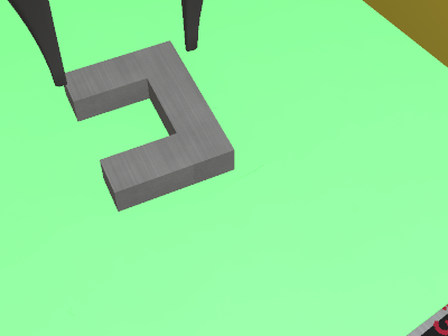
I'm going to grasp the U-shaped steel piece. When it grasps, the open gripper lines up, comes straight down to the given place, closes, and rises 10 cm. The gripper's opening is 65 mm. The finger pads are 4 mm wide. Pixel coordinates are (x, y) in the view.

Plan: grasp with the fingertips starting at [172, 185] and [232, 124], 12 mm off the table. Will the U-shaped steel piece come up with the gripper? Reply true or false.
false
